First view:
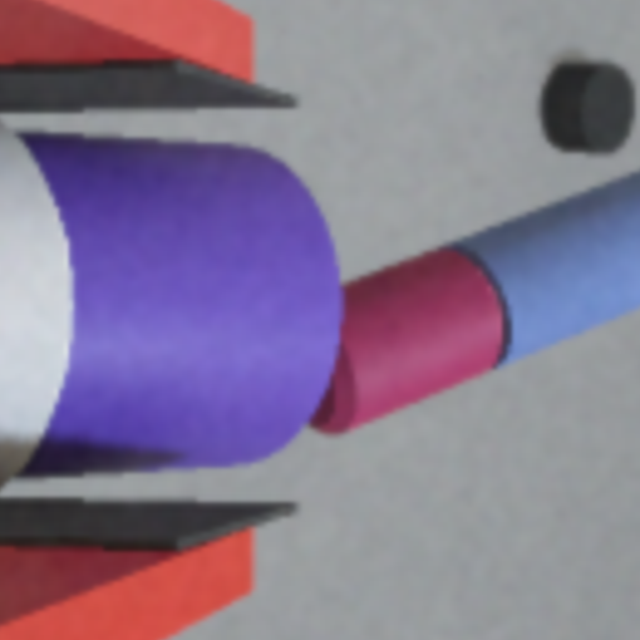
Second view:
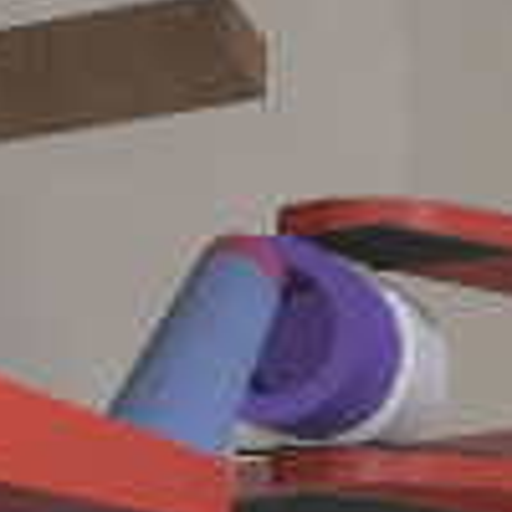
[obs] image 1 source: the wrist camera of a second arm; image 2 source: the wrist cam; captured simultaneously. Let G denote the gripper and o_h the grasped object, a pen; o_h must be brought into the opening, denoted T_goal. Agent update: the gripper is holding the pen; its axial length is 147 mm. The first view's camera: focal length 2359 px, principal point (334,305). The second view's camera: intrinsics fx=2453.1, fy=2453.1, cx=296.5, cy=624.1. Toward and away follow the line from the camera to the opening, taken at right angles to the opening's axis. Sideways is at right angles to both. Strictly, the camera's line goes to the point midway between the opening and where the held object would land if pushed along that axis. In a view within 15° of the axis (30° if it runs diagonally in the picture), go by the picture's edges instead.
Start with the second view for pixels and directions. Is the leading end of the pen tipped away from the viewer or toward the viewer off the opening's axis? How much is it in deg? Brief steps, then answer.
Leading end at (240,276)
50 mm back along its center line: (196,369)
If it were straight, that would be at (86,190)
The difference has a component of 166.3 px toward the viewer
At about 10.88 px/mm, that's 166.3 / 10.88 = 15.3 mm
Its rear end leans asin(15.3 / 50) = 18° that way, so its leading end points away from the viewer
So: 18° away
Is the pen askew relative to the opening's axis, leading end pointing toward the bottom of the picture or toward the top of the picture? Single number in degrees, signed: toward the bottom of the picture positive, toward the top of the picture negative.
-11
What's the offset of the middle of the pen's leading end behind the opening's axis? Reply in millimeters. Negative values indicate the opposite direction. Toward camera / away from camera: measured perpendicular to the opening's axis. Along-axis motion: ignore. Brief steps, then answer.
The second view: leading end at (240,276), opening at (268,329)
The first view: leading end at (301,374), opening at (226,305)
Let g be the gap along the axis, d the offset away from the second view's camera, and s the offset downward in the second view
s ≈ -3.6 mm
In the second view it looks 5.2 mm out along the axis: 0.29 g + 0.96 d + 0.02 s = 5.2
In the first view it looks 5.0 mm out along the axis: 0.74 g - 0.6 d - 0.31 s = 5.0
Solving: g = 7.8 mm, d = 3.1 mm
So: 3.1
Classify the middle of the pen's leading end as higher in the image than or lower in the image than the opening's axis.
Higher
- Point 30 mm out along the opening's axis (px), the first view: (526,305)
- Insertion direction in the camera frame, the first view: [-0.70, 0.00, -0.71]
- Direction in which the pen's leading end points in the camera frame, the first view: [-0.79, 0.31, -0.53]
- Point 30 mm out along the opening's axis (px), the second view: (189,289)
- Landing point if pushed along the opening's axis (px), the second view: (259,287)
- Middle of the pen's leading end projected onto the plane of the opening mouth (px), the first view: (214,377)
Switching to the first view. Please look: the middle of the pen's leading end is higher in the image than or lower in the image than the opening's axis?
Lower
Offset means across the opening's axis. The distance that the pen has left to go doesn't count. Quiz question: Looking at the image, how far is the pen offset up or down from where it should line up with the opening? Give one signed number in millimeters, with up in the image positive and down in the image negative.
-4.6 mm
